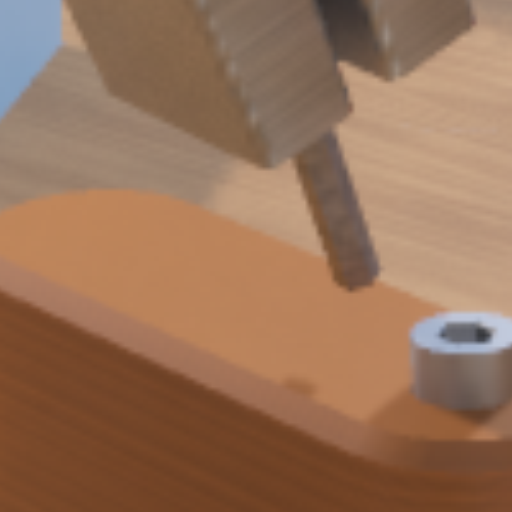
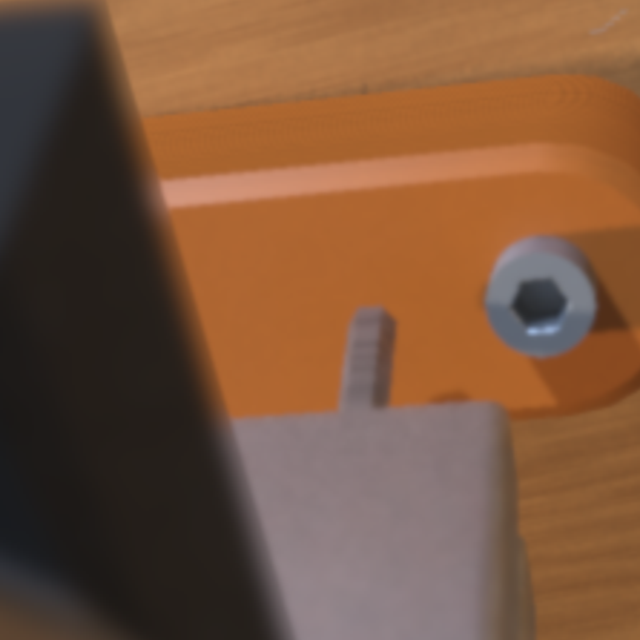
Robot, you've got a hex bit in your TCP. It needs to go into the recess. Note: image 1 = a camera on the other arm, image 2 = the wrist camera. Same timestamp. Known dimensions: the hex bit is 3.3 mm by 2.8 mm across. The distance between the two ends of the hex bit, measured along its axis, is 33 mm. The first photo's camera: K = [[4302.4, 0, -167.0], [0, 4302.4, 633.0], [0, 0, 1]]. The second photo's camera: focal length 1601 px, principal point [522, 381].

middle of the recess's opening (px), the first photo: [466, 332]
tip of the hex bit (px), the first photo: [358, 278]
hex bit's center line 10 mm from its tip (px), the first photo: [318, 161]
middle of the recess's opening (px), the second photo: [540, 305]
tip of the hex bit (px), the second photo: [373, 321]
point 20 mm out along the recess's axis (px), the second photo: [516, 420]
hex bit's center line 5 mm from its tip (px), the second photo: [367, 370]
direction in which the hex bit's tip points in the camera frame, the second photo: [0.00, -0.66, 0.75]
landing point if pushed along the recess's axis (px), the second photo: [374, 318]
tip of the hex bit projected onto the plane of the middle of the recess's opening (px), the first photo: [359, 286]

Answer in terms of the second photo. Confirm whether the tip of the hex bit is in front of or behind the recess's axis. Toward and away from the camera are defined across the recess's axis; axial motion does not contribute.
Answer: behind

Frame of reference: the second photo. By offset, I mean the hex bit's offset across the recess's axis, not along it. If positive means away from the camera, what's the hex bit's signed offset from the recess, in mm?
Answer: +5 mm

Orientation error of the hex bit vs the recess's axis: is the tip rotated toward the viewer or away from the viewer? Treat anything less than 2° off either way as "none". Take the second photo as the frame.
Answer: toward

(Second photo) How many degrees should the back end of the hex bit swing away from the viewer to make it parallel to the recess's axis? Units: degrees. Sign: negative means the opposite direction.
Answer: -18

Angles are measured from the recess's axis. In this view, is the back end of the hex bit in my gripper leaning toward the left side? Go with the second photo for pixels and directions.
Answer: No

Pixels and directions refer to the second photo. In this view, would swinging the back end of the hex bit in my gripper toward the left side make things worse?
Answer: No

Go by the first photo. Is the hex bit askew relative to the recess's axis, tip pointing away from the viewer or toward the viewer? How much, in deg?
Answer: 15° away

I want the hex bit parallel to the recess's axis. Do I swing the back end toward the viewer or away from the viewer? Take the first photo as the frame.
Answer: away
